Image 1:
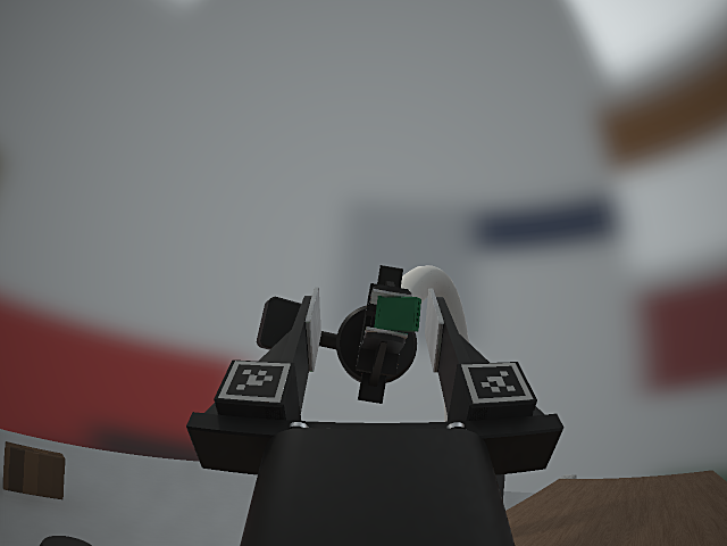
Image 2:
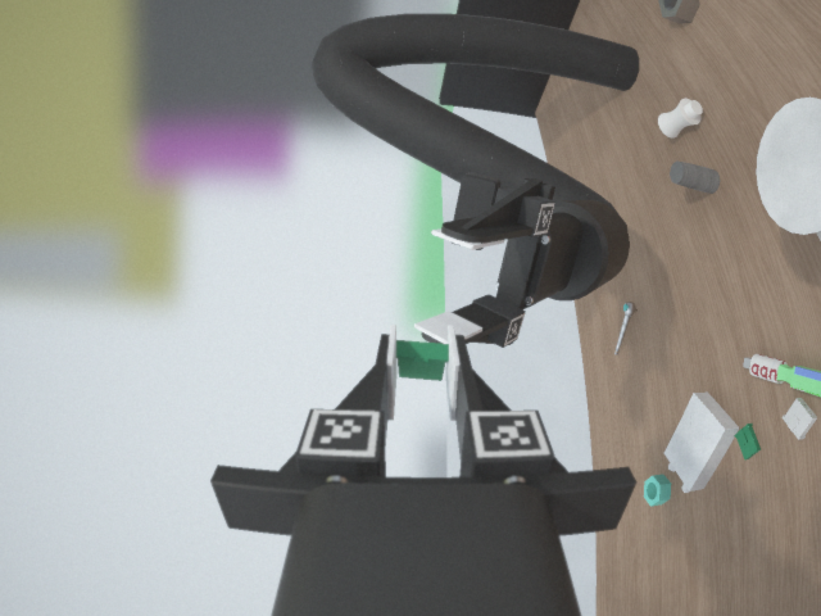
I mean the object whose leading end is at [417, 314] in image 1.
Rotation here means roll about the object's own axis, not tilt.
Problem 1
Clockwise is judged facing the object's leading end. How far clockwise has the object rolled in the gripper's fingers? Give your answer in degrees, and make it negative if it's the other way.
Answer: -5
